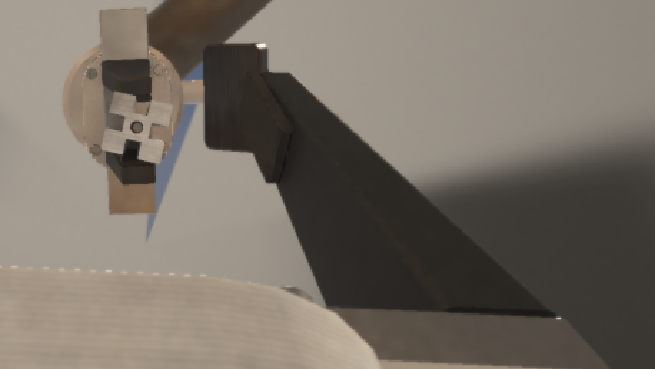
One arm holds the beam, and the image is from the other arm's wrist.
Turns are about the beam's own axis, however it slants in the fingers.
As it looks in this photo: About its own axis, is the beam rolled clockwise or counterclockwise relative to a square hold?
clockwise
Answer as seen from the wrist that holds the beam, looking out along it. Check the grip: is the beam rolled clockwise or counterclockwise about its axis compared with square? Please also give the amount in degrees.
15.7 degrees counterclockwise
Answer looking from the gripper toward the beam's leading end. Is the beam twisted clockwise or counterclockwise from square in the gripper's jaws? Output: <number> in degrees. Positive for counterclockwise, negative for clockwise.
15.7
